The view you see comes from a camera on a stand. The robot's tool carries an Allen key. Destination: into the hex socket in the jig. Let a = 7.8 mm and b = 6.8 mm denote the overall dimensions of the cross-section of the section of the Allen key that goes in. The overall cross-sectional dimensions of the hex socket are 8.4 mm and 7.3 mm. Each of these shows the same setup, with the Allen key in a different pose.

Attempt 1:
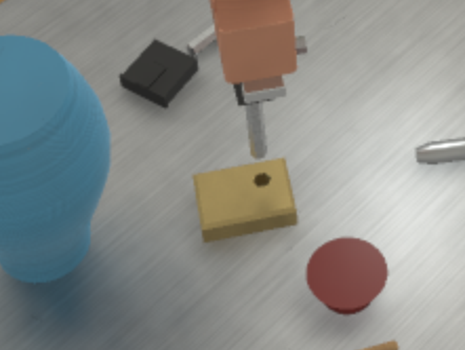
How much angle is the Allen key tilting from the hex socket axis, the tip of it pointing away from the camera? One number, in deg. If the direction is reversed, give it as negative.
0
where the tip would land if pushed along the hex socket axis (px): [261, 179]
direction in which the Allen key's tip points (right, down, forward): [-0.01, 0.71, 0.71]

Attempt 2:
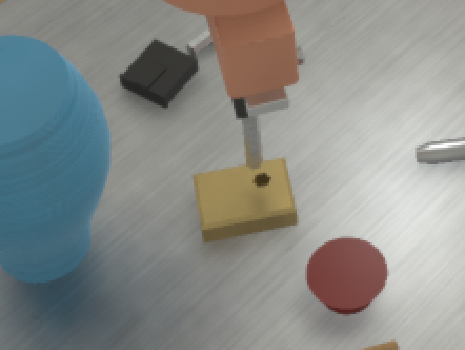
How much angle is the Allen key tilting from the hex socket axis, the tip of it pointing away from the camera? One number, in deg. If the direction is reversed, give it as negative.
1
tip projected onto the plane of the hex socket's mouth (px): [256, 180]
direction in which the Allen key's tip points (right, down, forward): [-0.02, 0.69, 0.72]

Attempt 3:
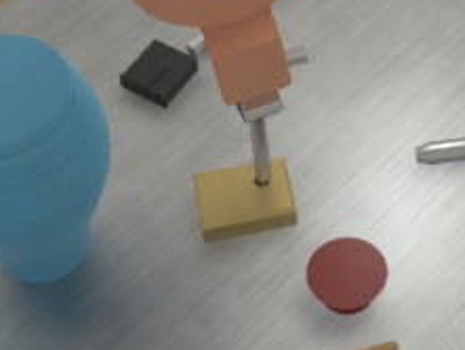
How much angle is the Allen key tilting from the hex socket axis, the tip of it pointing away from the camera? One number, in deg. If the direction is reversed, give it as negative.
-7
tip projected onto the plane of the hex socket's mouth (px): [264, 180]
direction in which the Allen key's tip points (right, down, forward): [0.01, 0.79, 0.61]

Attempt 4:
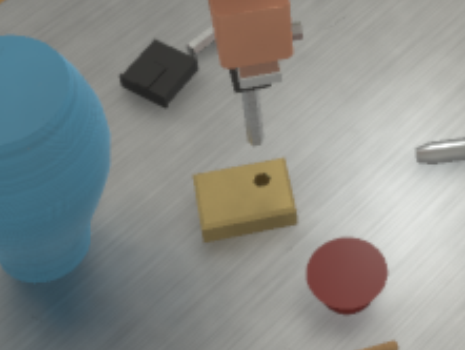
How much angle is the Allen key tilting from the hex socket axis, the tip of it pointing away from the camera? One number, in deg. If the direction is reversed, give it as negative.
1
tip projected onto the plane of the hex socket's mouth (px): [259, 175]
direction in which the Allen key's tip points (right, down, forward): [-0.01, 0.70, 0.72]

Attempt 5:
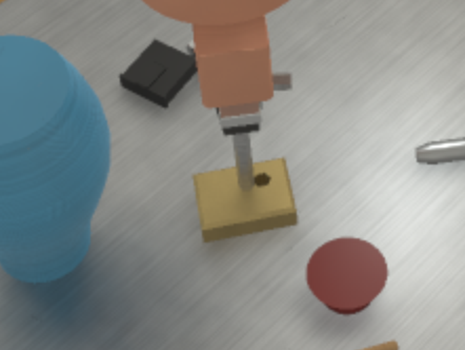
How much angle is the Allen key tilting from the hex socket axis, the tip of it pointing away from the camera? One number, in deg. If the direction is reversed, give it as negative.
-3
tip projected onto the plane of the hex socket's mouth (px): [246, 186]
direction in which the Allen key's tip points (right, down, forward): [0.00, 0.74, 0.67]

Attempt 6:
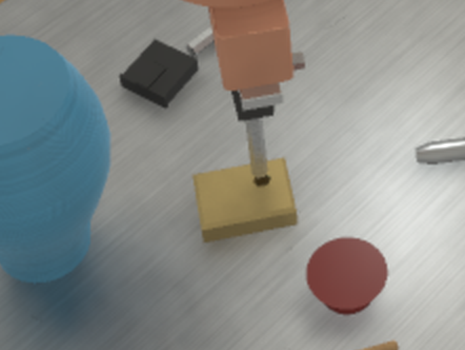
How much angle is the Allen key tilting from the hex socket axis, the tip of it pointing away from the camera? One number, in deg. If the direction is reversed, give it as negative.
-3
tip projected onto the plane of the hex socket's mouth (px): [260, 176]
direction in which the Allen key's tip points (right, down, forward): [0.01, 0.74, 0.67]
